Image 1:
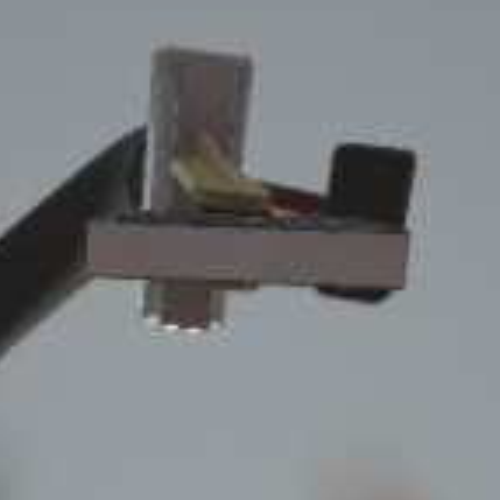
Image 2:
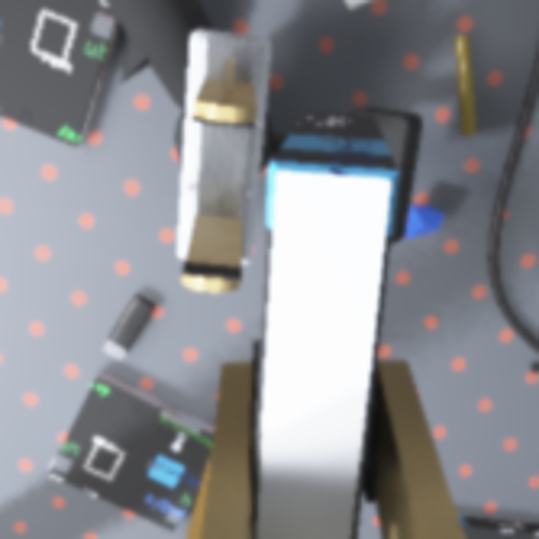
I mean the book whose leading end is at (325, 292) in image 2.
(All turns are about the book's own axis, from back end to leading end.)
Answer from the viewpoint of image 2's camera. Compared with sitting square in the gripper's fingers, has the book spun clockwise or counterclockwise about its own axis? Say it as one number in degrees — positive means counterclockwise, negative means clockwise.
-4.3

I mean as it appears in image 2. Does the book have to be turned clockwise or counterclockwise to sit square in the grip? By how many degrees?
Counterclockwise, 4.3°

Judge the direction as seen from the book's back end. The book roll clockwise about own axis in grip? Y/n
Yes

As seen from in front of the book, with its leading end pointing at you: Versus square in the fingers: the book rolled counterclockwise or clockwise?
Counterclockwise
